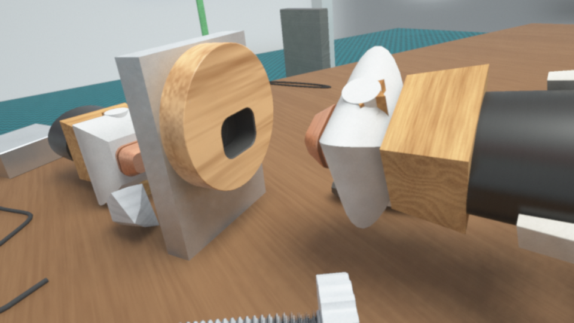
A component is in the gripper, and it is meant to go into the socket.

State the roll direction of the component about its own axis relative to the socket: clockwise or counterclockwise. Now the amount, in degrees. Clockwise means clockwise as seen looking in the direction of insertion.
Counterclockwise, 26.4 degrees

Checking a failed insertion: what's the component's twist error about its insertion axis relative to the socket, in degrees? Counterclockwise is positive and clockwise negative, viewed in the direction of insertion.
26.4°

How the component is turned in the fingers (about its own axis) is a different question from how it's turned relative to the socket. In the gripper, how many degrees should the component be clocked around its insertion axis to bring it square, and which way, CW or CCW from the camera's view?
9.0° CCW

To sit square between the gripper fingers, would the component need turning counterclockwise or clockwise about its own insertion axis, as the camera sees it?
Counterclockwise
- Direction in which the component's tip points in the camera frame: [-0.87, -0.13, 0.48]
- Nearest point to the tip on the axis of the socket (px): (312, 140)
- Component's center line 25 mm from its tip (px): (364, 139)

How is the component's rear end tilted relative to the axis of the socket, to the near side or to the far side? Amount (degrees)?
Near side, 0.8 degrees
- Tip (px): (314, 134)
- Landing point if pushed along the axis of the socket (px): (241, 127)

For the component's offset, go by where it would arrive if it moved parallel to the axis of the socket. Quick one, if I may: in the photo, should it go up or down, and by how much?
Down, 3.0 mm

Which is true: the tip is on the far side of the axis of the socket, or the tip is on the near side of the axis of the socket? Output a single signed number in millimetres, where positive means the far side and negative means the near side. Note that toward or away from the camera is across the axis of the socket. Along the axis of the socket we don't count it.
+1.3
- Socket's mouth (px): (239, 132)
